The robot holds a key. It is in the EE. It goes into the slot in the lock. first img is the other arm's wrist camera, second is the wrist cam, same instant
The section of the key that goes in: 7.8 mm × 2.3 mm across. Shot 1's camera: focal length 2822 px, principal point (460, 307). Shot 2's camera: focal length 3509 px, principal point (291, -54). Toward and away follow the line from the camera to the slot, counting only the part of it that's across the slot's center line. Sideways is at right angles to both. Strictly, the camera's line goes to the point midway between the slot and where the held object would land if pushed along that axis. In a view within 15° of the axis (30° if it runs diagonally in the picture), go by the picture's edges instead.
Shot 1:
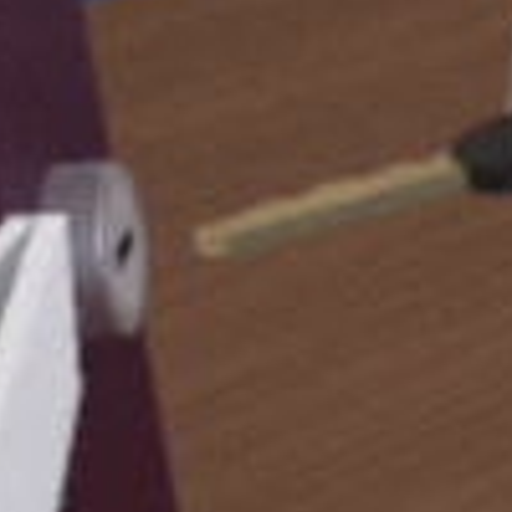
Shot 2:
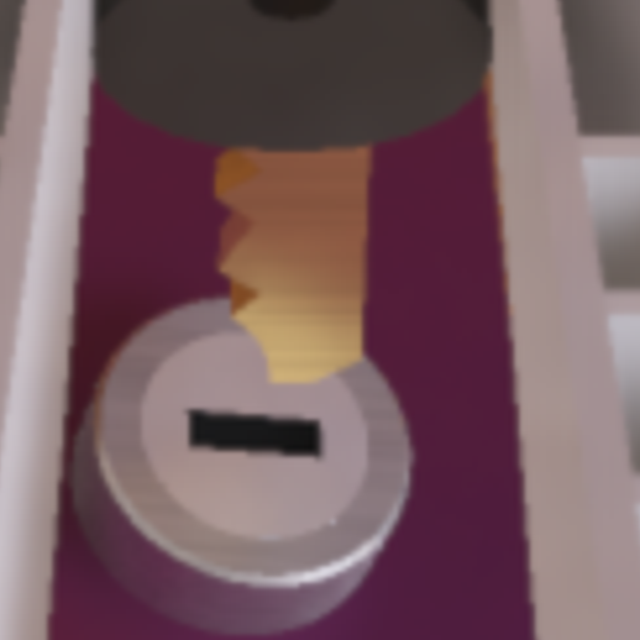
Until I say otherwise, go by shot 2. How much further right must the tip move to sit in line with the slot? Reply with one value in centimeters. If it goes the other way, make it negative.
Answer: -0.01

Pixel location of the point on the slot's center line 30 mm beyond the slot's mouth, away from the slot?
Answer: (392, 151)

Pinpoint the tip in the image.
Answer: (291, 363)

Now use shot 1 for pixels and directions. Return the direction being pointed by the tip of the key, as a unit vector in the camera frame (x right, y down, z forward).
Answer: [-0.96, 0.28, -0.05]

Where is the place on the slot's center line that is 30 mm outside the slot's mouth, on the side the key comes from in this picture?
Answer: (396, 225)

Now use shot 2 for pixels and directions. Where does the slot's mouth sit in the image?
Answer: (255, 434)

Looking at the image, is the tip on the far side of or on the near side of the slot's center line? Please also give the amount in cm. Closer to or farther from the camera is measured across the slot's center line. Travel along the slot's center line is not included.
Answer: Far side, 0.01 cm

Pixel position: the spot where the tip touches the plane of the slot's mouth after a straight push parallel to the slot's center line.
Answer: (257, 434)

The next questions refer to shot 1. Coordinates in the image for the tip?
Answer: (197, 242)

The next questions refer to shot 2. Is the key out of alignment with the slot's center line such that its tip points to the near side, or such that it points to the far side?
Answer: Far side

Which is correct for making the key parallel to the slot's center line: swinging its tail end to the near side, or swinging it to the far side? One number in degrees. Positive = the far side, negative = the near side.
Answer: 12.1

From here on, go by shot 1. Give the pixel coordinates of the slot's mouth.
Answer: (124, 248)

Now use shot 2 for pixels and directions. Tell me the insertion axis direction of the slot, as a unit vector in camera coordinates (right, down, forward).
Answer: [-0.25, 0.60, 0.76]

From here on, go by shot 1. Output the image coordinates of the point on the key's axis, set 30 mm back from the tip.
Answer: (463, 166)

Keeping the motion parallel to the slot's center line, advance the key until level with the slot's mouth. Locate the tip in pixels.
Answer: (124, 248)

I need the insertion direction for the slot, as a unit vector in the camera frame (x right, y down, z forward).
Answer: [-0.99, 0.08, 0.14]

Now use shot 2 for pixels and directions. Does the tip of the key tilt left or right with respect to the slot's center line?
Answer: Right

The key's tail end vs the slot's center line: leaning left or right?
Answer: Left

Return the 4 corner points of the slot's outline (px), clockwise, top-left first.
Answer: (187, 409), (320, 420), (323, 458), (188, 448)

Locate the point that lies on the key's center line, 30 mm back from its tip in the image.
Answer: (291, 113)
